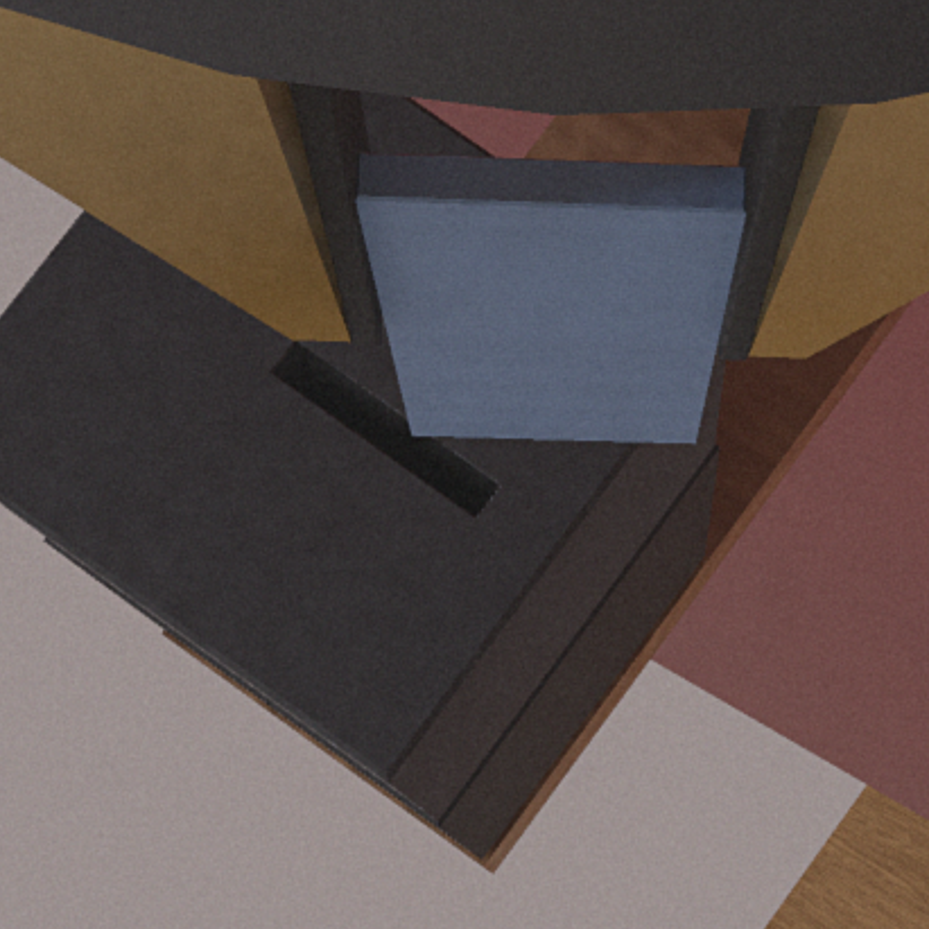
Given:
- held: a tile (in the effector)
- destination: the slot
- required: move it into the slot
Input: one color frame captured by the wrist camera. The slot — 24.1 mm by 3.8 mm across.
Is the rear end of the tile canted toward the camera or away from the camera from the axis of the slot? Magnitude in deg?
away, 1.3°

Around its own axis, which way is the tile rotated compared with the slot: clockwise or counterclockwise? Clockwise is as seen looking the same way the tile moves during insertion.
counterclockwise

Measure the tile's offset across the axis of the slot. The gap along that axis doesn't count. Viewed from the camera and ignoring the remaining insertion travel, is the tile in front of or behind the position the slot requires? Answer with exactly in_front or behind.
in_front

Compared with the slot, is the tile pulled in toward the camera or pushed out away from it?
Pulled in

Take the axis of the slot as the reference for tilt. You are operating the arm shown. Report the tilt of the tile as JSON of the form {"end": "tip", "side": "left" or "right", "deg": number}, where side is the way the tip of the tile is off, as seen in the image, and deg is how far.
{"end": "tip", "side": "left", "deg": 3.1}

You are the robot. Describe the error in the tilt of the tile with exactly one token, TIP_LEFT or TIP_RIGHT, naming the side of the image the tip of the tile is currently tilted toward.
TIP_LEFT
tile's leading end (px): (554, 422)
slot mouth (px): (385, 428)
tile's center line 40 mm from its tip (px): (552, 201)
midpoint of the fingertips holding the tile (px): (552, 298)
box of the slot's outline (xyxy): [272, 340, 500, 517]
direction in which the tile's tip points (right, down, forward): [-0.05, 0.14, 0.99]
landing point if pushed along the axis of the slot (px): (566, 494)
